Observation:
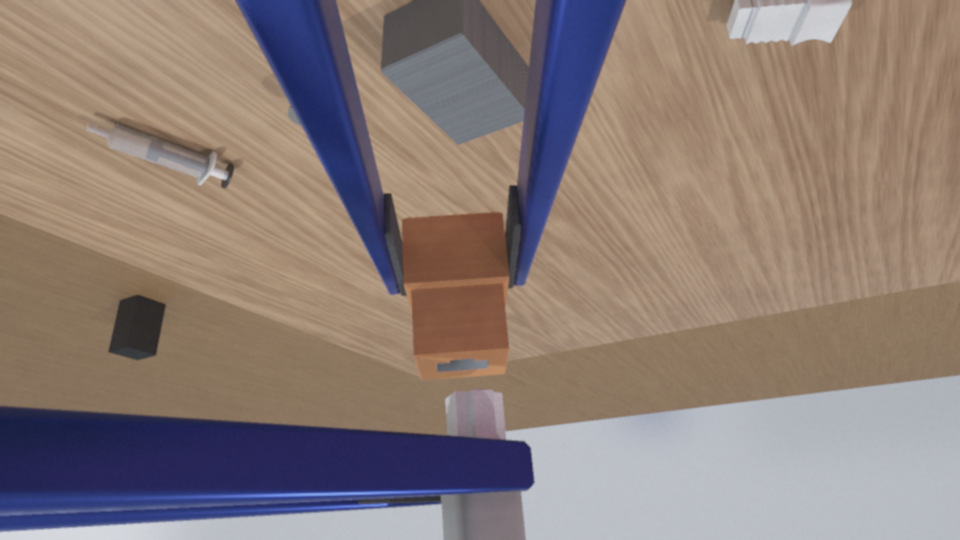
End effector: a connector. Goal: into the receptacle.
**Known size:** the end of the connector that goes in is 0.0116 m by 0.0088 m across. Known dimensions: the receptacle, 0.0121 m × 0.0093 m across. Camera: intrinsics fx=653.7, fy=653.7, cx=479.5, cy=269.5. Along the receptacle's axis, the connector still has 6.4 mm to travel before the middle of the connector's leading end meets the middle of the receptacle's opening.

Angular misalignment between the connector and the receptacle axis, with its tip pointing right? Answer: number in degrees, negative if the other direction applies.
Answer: 0

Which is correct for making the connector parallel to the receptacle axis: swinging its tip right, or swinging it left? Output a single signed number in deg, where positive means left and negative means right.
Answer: 0

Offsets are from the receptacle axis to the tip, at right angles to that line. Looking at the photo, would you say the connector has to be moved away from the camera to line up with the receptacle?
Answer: No

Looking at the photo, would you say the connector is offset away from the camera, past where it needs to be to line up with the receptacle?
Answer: Yes

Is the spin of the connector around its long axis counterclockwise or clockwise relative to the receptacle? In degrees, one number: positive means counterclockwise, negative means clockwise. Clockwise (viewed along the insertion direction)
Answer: -23

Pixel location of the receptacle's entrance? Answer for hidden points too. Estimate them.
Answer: (462, 366)

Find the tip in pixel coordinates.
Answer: (473, 394)

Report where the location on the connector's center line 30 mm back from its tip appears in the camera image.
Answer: (483, 532)

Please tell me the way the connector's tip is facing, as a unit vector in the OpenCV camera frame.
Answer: [-0.08, -0.91, 0.41]

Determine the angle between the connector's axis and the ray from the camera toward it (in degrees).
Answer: 77°

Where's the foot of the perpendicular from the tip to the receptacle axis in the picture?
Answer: (464, 393)

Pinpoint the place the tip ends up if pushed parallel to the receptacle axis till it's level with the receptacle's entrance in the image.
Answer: (471, 368)

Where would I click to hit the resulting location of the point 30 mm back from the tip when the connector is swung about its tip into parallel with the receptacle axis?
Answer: (483, 532)

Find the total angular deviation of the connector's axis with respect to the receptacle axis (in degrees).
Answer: 0°
